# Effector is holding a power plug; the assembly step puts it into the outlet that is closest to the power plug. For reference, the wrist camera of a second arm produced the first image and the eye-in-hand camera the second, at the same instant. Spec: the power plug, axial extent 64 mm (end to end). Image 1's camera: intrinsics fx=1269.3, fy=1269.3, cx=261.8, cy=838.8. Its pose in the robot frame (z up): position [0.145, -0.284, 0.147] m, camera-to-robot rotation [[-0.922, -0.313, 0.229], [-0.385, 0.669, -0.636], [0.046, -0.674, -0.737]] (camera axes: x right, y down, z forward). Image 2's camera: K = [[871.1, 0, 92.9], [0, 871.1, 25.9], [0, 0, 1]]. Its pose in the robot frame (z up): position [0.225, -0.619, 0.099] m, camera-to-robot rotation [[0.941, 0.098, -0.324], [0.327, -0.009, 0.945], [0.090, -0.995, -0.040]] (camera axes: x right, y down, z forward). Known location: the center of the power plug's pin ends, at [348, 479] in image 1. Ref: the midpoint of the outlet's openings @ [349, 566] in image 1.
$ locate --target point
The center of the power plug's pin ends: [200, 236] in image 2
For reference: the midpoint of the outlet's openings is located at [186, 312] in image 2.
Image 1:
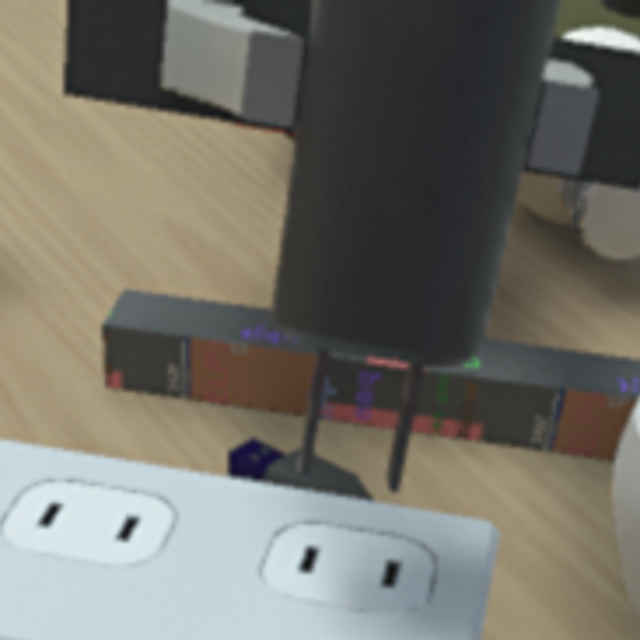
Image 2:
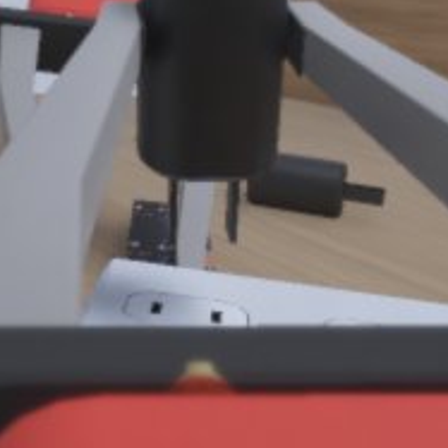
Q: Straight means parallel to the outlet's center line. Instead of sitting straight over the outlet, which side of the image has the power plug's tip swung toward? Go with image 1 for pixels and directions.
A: Left

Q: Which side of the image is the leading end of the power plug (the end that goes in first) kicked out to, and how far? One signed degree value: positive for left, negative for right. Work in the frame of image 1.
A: 4°

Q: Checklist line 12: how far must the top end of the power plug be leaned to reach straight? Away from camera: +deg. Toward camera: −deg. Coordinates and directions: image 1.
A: -15°

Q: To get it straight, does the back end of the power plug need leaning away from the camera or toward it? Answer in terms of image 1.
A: Toward the camera

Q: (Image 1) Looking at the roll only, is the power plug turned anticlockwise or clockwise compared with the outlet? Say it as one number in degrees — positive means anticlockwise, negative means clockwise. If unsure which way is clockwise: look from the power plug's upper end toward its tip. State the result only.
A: 11

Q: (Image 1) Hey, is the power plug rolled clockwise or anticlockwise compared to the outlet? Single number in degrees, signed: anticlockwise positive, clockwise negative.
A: 11
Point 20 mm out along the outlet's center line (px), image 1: [363, 448]
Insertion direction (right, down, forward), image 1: [-0.05, 0.67, 0.74]
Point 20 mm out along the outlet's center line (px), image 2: [195, 219]
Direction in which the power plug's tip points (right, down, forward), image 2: [0.00, 0.95, 0.30]
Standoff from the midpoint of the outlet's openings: 16 mm
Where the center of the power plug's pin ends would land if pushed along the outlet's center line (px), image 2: [193, 309]
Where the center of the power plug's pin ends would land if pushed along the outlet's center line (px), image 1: [337, 573]
